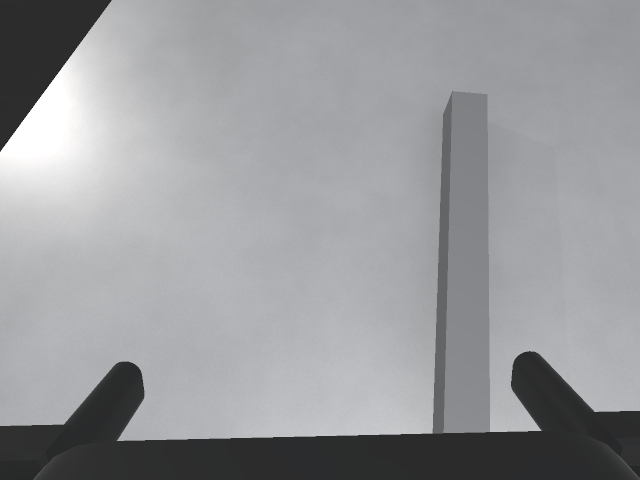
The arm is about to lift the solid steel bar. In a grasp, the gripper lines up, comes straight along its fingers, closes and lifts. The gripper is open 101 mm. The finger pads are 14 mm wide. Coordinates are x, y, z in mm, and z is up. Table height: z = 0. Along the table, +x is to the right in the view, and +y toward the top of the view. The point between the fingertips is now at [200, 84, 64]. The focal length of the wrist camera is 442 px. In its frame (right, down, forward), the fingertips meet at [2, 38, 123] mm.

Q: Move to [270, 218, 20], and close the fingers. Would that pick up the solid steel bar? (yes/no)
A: no

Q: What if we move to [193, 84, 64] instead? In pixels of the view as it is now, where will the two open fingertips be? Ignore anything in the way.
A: [119, 380] and [482, 371]

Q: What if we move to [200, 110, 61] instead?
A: [160, 291] and [493, 283]

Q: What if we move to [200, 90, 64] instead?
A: [148, 357] and [505, 348]

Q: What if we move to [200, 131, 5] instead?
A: [211, 274] and [441, 268]

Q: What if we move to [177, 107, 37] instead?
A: [119, 316] and [403, 309]

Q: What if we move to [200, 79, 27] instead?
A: [184, 399] and [470, 392]

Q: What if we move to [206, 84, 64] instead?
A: [168, 380] and [532, 371]

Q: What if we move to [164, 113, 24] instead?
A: [103, 305] and [364, 298]
